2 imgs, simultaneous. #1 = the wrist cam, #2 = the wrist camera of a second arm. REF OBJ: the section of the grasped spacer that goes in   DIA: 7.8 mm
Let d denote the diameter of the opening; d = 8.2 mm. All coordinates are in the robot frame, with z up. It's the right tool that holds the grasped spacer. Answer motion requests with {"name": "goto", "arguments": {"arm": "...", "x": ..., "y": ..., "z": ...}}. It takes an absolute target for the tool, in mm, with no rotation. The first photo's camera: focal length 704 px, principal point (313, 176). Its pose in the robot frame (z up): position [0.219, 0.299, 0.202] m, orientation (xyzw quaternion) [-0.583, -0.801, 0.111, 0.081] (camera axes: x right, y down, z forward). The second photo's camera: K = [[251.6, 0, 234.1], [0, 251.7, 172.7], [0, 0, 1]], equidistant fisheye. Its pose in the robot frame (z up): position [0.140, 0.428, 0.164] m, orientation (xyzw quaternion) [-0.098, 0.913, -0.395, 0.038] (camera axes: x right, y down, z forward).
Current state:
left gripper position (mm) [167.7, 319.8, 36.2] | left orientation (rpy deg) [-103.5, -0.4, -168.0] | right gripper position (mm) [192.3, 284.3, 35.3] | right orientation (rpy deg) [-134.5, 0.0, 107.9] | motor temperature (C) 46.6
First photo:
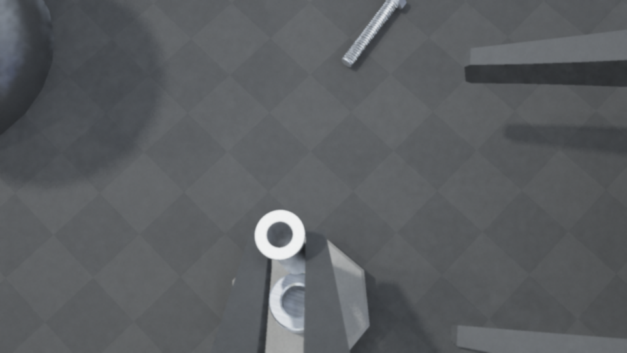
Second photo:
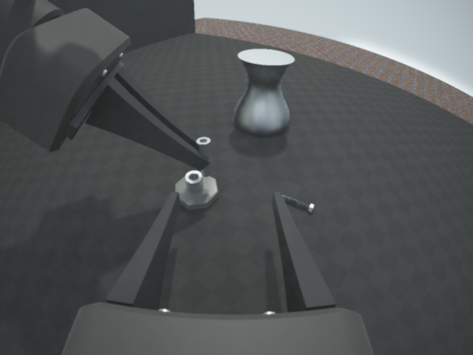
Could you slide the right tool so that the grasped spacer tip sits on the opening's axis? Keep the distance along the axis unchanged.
{"name": "goto", "arguments": {"arm": "right", "x": 202.2, "y": 287.8, "z": 35.3}}
